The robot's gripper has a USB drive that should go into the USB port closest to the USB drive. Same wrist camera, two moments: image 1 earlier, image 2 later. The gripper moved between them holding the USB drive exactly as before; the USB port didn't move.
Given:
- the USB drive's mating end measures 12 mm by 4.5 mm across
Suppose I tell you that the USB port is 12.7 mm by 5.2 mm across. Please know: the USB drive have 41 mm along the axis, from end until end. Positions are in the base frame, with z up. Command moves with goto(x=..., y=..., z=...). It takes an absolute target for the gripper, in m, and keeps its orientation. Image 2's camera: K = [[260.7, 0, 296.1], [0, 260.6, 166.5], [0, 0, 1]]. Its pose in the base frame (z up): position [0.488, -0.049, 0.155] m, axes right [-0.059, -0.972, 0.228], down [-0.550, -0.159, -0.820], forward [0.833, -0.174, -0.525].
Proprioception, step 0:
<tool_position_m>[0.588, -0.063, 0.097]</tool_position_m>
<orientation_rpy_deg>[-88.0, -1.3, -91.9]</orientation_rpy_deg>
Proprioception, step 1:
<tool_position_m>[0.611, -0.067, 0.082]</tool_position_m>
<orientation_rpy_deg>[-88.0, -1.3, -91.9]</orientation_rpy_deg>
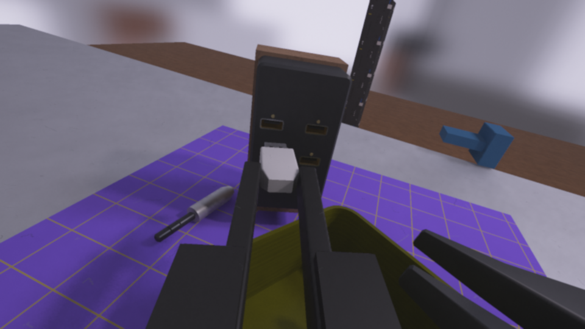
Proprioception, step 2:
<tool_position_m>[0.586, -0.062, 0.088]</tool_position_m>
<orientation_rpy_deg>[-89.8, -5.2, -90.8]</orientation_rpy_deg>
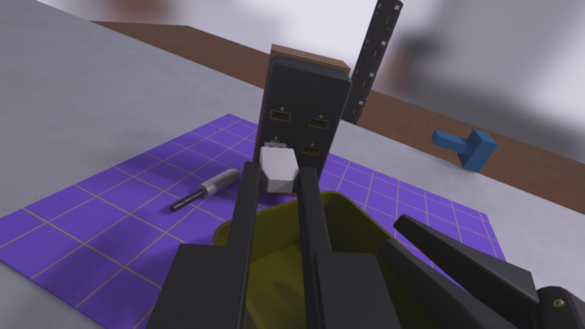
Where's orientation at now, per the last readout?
[-89.8, -5.2, -90.8]

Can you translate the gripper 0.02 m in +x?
goto(x=0.606, y=-0.062, z=0.088)
